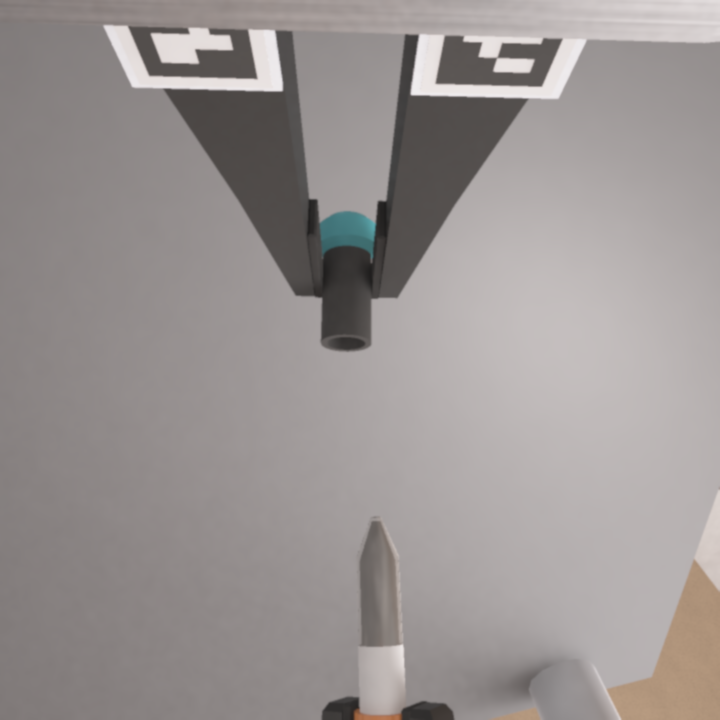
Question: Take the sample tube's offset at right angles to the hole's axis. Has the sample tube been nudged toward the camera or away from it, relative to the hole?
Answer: Toward it

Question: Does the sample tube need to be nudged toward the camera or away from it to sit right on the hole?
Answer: Away from it

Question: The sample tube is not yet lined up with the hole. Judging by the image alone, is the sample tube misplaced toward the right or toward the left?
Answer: Toward the right

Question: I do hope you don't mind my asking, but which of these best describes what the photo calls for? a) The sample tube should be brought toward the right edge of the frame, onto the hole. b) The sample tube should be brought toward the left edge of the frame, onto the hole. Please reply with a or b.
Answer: b

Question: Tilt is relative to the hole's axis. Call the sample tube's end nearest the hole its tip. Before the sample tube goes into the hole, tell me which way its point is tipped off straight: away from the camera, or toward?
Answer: Away

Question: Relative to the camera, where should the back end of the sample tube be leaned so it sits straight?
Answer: Away from the camera

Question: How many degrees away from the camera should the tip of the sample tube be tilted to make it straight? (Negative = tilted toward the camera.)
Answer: -3°

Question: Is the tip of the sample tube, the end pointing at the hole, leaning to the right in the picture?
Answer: No
